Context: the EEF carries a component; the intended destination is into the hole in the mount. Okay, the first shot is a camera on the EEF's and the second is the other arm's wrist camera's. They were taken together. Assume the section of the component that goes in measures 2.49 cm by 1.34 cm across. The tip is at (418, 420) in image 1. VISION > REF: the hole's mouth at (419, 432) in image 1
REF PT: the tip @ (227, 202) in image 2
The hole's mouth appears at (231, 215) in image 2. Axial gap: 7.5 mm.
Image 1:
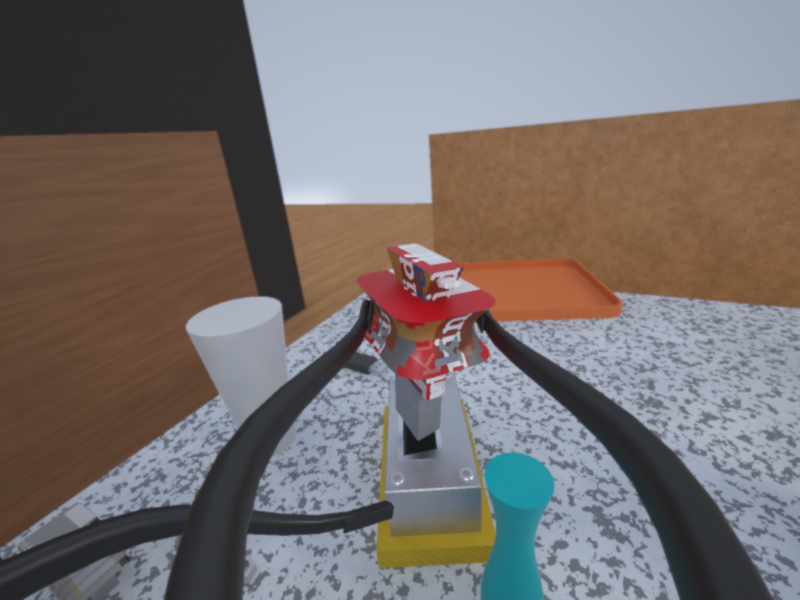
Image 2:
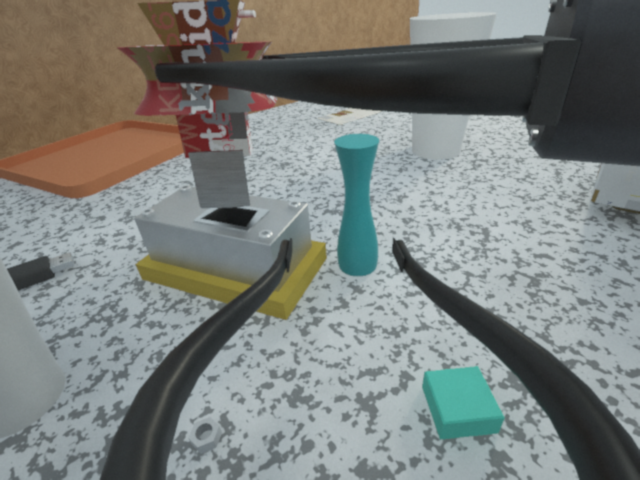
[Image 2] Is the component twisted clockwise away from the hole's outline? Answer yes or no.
No
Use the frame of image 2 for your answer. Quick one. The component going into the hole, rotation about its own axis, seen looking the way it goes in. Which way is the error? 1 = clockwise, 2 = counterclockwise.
2
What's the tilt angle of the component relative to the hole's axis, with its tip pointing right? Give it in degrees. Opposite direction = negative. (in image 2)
-3
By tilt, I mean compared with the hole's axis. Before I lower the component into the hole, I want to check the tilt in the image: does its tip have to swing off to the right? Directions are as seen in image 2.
Yes
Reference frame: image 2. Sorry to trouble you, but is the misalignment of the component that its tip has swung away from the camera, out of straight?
No
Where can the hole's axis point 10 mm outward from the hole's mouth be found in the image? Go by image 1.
(417, 417)
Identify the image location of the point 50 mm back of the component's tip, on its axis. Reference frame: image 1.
(420, 332)
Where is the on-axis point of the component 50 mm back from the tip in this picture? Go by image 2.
(210, 98)
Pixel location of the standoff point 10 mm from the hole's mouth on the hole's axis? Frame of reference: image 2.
(227, 198)
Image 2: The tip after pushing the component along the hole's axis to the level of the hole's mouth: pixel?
(230, 215)
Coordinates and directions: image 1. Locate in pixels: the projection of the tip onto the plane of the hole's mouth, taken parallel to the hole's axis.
(418, 432)
